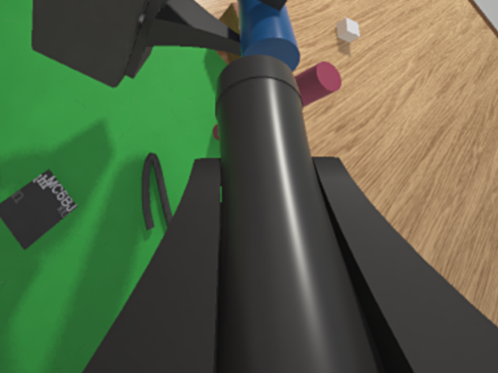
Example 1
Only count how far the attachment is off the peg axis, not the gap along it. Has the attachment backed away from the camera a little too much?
No

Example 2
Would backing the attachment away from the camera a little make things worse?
No

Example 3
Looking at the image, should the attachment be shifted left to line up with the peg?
No

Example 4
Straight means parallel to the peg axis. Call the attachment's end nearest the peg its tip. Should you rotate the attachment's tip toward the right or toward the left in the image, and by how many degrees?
Toward the right, 2°

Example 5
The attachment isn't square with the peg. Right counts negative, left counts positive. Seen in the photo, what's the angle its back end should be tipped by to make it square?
2°

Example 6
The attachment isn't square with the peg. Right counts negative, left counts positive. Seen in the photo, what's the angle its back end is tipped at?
-2°

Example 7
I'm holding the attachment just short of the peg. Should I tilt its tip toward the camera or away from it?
Toward the camera.
